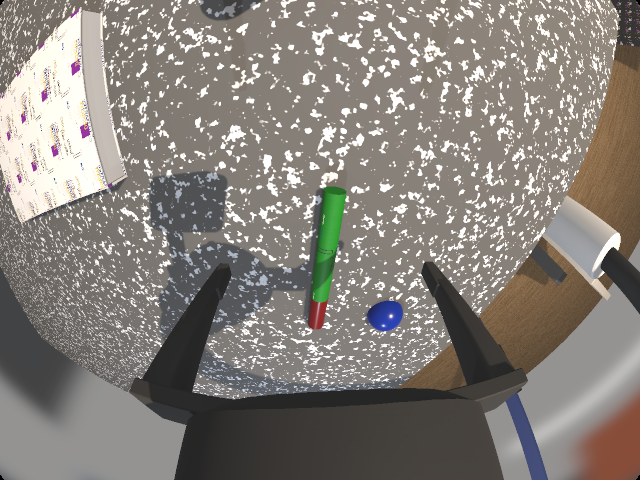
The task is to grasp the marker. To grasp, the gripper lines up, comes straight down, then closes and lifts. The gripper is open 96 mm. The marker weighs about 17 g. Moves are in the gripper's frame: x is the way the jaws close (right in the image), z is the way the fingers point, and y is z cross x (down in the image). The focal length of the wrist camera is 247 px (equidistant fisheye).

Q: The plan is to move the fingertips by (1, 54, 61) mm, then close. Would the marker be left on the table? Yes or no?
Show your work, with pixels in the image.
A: Open fingertips: (266, 273) and (383, 272)
Their height above the table: 14 mm
Way in: clear.
The fingers overlap it by 2 mm from their tips.
They meet a corner or a slope.
That's too steep for friction to hold.
Answer: Yes

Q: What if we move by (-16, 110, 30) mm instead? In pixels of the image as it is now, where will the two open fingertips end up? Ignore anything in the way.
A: (251, 344) and (360, 344)

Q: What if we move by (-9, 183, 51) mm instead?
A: (273, 364) and (357, 363)

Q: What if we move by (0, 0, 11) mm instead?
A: (236, 256) and (415, 254)

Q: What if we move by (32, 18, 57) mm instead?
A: (301, 239) and (429, 238)

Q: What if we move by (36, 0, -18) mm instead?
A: (301, 296) and (494, 285)

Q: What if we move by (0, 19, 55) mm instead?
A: (257, 242) and (390, 241)

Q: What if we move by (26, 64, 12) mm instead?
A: (293, 330) and (426, 324)
